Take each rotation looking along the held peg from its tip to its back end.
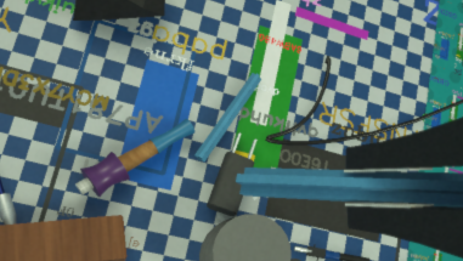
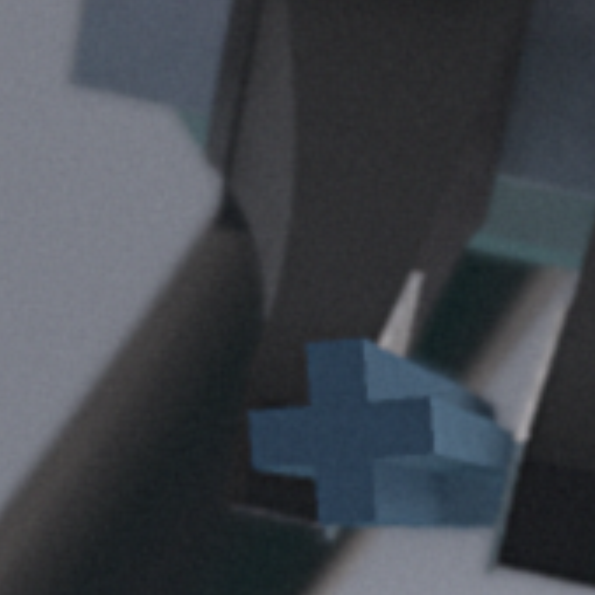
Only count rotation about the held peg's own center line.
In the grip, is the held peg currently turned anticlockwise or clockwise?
anticlockwise

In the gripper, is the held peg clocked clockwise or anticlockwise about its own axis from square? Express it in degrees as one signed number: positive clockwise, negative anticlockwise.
-17
